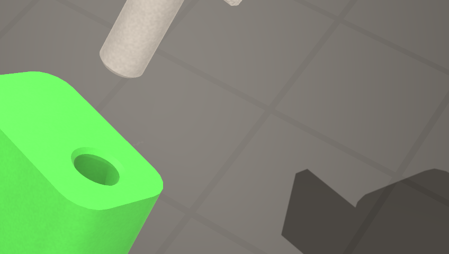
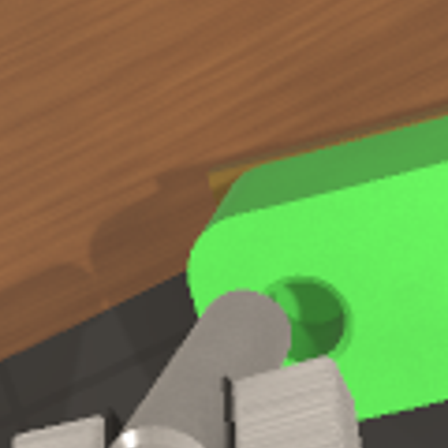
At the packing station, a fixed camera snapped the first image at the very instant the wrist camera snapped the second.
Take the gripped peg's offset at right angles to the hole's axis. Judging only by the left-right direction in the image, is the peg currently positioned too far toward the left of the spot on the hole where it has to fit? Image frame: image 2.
Yes

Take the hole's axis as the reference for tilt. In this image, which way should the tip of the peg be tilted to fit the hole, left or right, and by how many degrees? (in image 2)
Left, 3 degrees

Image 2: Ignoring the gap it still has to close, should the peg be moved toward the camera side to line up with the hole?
No

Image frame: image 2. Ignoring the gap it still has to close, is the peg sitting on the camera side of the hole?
Yes

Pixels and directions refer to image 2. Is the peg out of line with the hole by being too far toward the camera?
Yes

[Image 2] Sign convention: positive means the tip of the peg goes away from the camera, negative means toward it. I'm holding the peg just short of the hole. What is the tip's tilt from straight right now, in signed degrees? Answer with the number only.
-2
